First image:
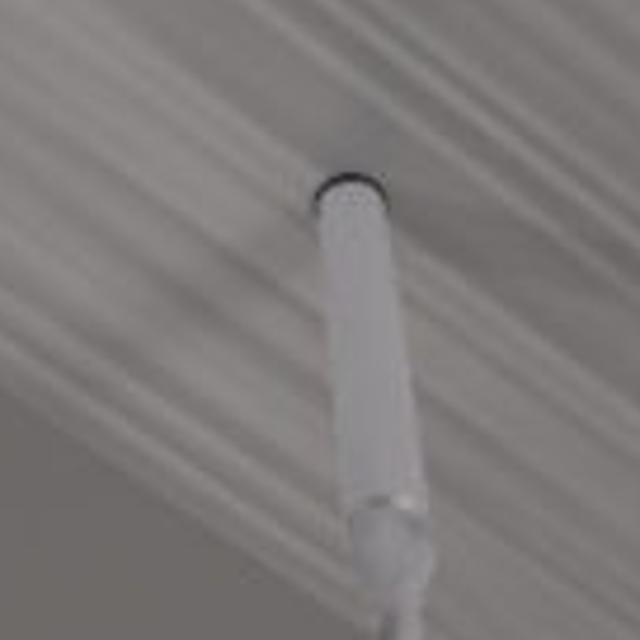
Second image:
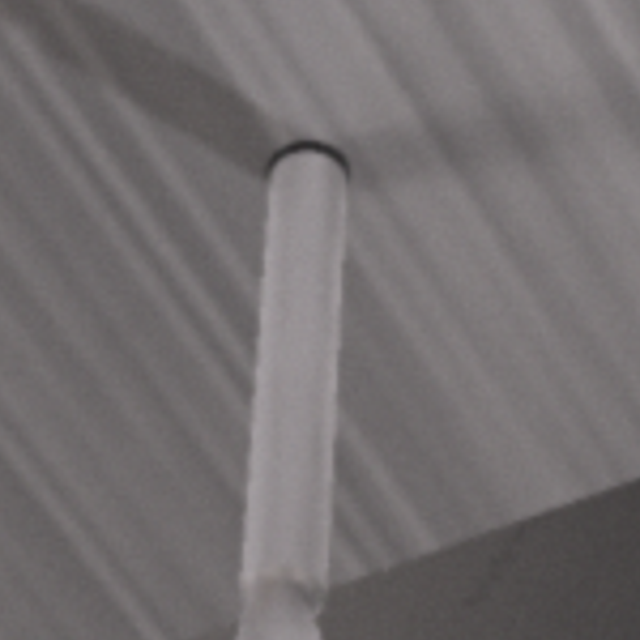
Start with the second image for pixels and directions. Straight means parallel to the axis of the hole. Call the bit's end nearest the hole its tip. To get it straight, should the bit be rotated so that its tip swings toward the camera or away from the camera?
Toward the camera

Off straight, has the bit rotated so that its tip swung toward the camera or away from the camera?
Away from the camera

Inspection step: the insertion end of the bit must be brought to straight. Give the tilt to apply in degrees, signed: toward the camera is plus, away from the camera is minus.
2°

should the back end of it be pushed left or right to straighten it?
right

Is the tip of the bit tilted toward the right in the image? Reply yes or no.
yes
